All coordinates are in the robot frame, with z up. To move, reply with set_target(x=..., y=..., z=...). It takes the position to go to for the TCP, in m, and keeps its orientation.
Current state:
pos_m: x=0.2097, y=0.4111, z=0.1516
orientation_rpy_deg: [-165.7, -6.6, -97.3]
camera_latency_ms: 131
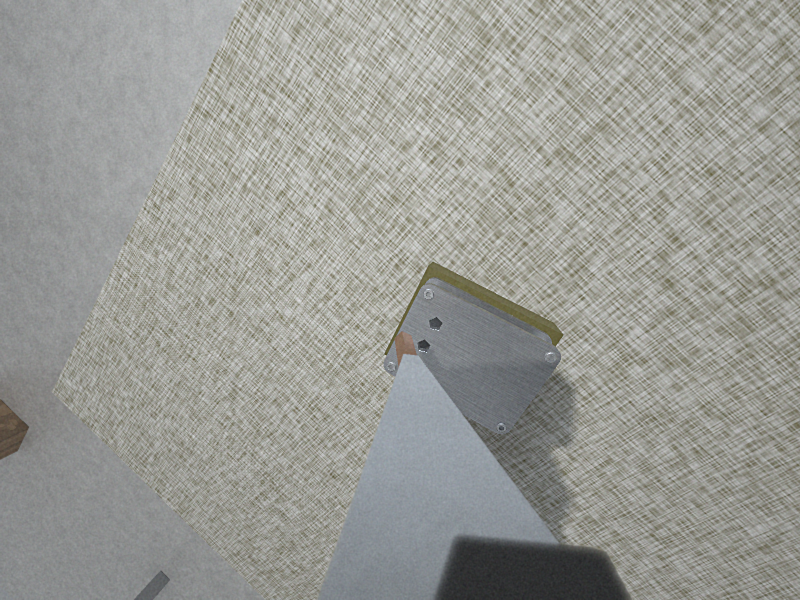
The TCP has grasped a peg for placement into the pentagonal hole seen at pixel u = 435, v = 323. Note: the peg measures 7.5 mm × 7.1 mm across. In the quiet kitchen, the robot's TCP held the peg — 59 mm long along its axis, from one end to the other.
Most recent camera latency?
131 ms
